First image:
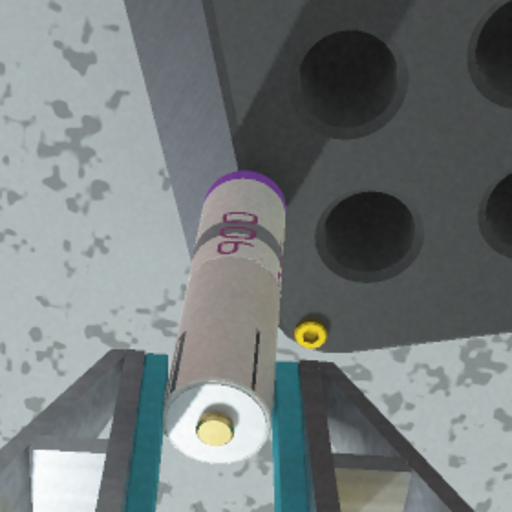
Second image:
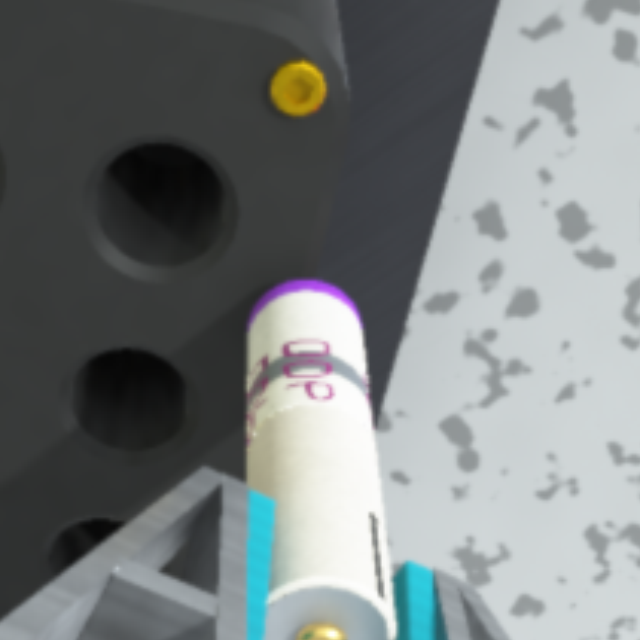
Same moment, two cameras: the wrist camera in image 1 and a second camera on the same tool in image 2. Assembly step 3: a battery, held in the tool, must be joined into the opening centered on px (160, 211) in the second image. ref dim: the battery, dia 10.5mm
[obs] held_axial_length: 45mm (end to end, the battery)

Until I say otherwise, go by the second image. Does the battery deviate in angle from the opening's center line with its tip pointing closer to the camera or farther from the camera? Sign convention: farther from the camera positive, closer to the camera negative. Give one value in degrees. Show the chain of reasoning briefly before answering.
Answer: If it were straight, the battery would be seen about 29° from end-on
It's seen about 29° from end-on
Its rear end leans 29 - 29 = 0°
Answer: 0
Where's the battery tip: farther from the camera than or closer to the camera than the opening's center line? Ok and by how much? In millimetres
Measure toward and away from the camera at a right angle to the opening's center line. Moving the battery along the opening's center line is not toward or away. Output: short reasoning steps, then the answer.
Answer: The second image: tip at [304, 329], opening at [160, 211]
The first image: tip at [244, 207], opening at [369, 236]
Let g be the gap along the axis, d the offset away from the second image's camera, and s the offset to the right in the second image
s ≈ 13.4 mm
In the second image it looks 8.6 mm out along the axis: 0.42 g + 0.9 d - 0.11 s = 8.6
In the first image it looks -5.2 mm out along the axis: 0.48 g - 0.85 d + 0.19 s = -5.2
Solving: g = 2.0 mm, d = 10.3 mm
Answer: farther, 10.3 mm
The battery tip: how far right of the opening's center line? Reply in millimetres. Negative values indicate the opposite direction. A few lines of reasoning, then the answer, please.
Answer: Tip at [304, 329], opening at [160, 211]
Gap along the axis ≈ 2.1 mm
Pushed straight in, it lands at [303, 318]
Its miss has a component of 145.9 px right
Scale that way ≈ 10.87 px/mm
Offset = 145.9 / 10.87 = 13.4 mm
Answer: +13.4
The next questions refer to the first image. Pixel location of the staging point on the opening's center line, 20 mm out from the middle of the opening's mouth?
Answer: [374, 321]
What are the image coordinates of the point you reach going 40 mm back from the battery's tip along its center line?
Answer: [219, 398]
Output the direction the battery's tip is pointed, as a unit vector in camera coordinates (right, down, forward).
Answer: [0.11, -0.61, 0.78]
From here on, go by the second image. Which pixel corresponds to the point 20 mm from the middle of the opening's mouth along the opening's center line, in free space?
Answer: [147, 319]
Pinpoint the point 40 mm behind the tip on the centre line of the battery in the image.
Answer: [319, 603]
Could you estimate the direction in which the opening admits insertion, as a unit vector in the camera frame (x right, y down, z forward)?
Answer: [-0.01, -0.63, 0.78]
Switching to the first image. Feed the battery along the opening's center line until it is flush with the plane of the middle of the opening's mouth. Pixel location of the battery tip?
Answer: [245, 199]
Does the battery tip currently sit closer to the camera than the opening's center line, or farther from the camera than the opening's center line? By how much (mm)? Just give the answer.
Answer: closer, 5.2 mm
